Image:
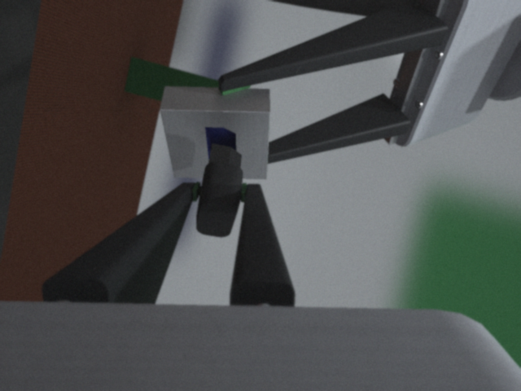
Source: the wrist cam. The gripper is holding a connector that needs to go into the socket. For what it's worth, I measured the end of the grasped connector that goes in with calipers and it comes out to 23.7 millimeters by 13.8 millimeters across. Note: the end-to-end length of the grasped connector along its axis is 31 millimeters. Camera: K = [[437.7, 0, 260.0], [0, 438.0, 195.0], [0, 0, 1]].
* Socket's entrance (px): (221, 145)
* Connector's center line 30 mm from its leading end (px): (216, 217)
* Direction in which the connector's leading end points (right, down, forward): [0.04, -0.79, 0.61]
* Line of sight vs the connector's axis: 48°
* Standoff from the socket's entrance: 13.9 mm
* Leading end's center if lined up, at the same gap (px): (219, 167)
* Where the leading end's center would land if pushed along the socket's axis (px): (225, 141)

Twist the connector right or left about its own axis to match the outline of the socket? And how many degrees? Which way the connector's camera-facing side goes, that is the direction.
Left, 12°

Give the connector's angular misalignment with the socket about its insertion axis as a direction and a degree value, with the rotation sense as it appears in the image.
clockwise 12 deg

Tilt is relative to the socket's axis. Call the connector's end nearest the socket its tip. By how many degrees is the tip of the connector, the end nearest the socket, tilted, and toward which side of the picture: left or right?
2° to the right

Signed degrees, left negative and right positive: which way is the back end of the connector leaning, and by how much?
-2°

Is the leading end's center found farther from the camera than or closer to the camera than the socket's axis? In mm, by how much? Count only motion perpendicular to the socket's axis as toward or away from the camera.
Closer, 2.9 mm

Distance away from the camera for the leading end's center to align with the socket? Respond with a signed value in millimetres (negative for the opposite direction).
+2.9
